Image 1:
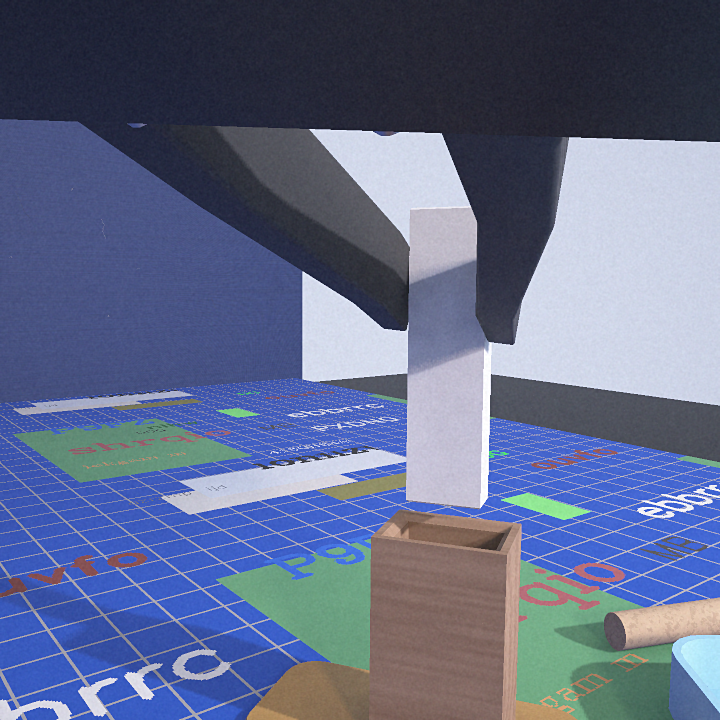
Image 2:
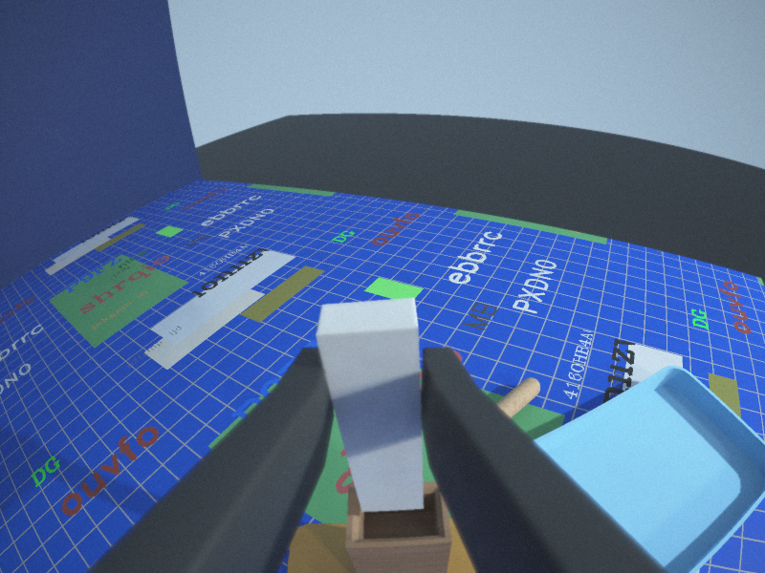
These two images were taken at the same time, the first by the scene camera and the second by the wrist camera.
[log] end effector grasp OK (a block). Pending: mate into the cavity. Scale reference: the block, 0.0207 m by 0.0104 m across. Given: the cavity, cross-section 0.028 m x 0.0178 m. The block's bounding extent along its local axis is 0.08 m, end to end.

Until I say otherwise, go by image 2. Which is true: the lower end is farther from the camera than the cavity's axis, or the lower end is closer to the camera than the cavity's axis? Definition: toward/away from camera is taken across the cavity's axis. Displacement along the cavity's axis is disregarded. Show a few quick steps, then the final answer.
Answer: Image 2: lower end at (392, 498), cavity at (397, 513)
Image 1: lower end at (447, 500), cavity at (448, 530)
Let g be the gap along the axis, d the offset away from image 2's camera, and s the offset to the right in image 2
s ≈ -1.0 mm
In image 2 it looks 5.9 mm out along the axis: 0.43 g + 0.9 d + 0.01 s = 5.9
In image 1 it looks 8.0 mm out along the axis: 0.95 g + 0.32 d - 0.05 s = 8.0
Solving: g = 7.3 mm, d = 3.1 mm
Answer: farther

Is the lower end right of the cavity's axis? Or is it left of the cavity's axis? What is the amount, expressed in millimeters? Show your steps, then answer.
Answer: Lower end at (392, 498), cavity at (397, 513)
Gap along the axis ≈ 7.4 mm
Pushed straight in, it lands at (393, 507)
Its miss has a component of 2.8 px left
Scale that way ≈ 2.8 px/mm
Offset = 2.8 / 2.8 = 1.0 mm
Answer: 1.0 mm left

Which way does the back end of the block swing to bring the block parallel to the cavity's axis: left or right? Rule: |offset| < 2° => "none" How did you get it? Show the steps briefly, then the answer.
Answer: Lower end at (392, 498)
50 mm back along its center line: (379, 407)
If it were straight, that would be at (380, 407)
The difference has a component of 0.4 px left
At about 3.91 px/mm, that's 0.4 / 3.91 = 0.1 mm
Its back end leans asin(0.1 / 50) = 0° that way
Answer: none
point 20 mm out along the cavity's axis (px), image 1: (450, 458)
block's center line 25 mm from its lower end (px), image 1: (448, 411)
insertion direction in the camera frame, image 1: [-0.01, 0.99, 0.10]
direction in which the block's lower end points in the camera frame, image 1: [-0.01, 0.99, 0.10]
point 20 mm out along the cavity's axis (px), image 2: (394, 487)
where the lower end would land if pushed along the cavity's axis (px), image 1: (446, 526)
